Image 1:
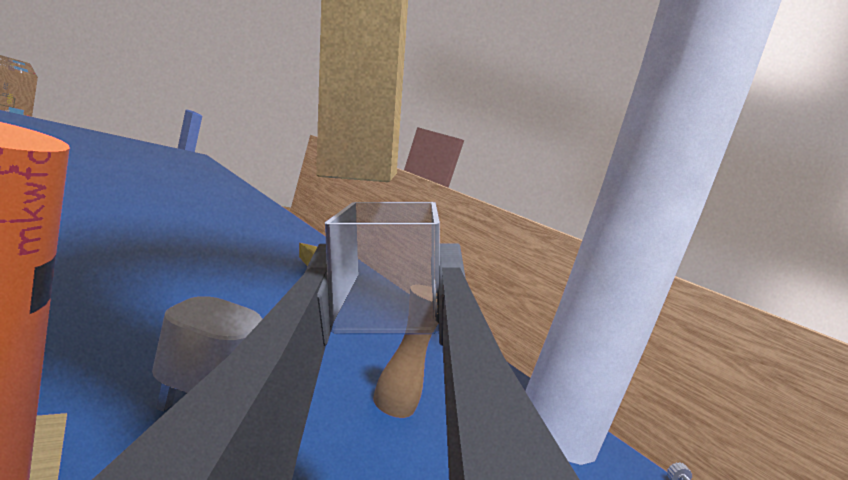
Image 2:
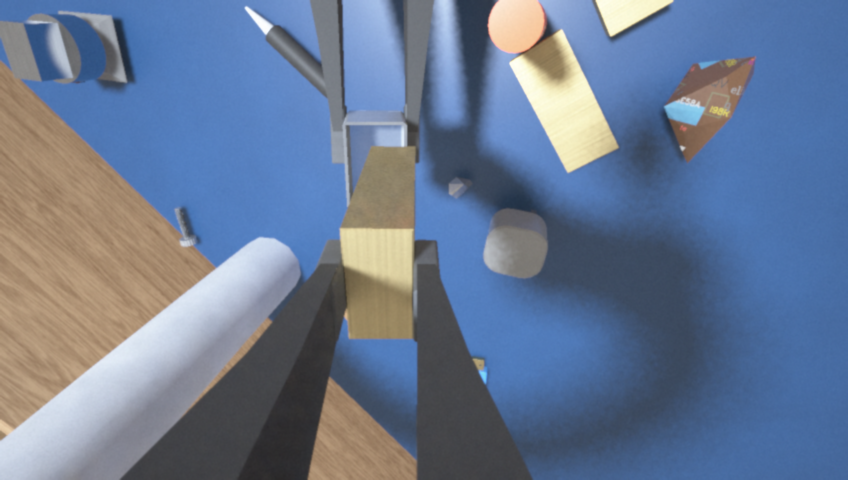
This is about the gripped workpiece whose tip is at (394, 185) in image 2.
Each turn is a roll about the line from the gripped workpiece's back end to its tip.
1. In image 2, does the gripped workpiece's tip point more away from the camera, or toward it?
Away
